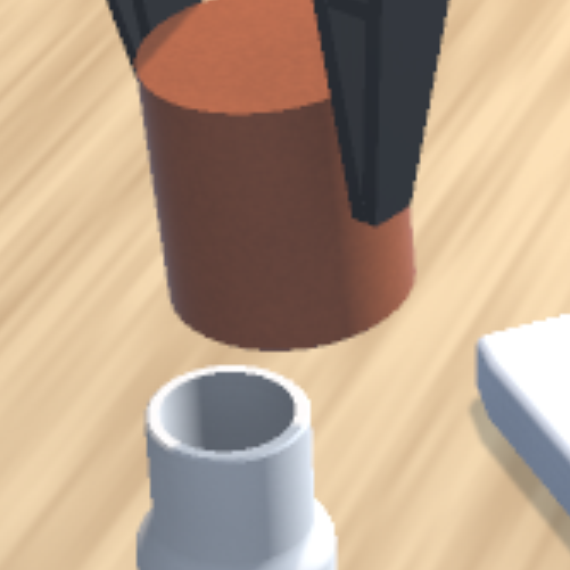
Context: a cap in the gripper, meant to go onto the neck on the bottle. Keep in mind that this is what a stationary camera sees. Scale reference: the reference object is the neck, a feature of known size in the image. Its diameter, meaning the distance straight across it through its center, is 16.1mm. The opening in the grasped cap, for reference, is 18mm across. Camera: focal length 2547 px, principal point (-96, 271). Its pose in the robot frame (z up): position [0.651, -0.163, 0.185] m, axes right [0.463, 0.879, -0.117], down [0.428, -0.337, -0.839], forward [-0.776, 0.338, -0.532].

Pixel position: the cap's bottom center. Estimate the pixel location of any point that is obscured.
(291, 281)
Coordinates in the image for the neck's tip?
(227, 410)
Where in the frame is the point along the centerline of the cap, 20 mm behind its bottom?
(269, 93)
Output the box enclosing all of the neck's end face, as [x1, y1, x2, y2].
[144, 363, 310, 460]
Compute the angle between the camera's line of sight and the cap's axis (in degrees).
56°
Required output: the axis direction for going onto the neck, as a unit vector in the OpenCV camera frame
[0.12, 0.84, 0.53]
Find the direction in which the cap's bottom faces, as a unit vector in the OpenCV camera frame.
[0.18, 0.83, 0.53]
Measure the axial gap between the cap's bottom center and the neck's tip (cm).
1.77 cm
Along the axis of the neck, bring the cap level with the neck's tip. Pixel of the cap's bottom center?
(298, 436)
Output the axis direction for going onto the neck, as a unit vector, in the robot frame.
[0.00, 0.00, -1.00]
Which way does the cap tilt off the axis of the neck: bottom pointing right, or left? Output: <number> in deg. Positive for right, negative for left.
3
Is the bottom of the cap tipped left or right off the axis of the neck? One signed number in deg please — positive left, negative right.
-3
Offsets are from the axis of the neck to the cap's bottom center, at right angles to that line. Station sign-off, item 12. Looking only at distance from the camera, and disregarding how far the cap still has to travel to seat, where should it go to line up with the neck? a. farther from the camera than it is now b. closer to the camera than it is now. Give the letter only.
a
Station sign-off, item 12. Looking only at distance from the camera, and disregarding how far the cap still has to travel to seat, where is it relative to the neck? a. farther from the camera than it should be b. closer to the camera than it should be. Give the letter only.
b
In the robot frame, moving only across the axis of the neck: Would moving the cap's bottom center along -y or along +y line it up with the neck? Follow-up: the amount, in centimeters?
-y, 0.30 cm
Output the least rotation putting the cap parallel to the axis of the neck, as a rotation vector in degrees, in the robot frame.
[-3, 1, 0]
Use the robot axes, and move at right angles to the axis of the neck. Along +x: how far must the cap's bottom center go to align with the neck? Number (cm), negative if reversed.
-0.76
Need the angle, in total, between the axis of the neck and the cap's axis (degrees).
3°
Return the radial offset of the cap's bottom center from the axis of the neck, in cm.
0.82 cm
